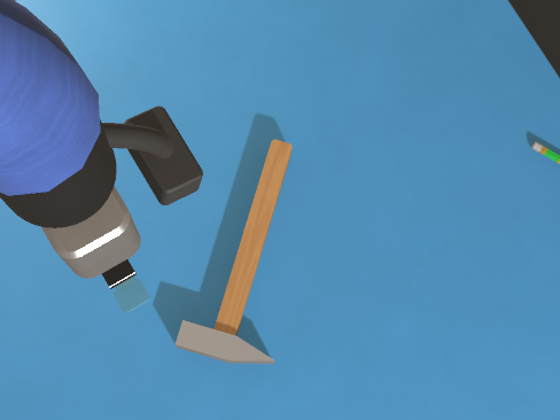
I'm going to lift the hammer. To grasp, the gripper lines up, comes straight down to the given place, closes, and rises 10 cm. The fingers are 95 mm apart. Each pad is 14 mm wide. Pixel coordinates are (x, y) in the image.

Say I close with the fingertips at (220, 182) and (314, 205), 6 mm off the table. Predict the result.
It swings in the fingers, since they grip too far from its center of mass.
